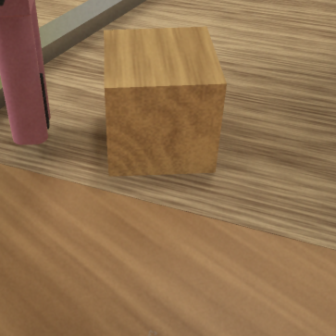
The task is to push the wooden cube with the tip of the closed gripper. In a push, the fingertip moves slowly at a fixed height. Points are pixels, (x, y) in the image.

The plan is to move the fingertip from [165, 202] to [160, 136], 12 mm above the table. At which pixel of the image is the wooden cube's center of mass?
[158, 100]

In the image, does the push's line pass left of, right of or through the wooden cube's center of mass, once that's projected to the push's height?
Through it

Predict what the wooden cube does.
It slides along with almost no turn.
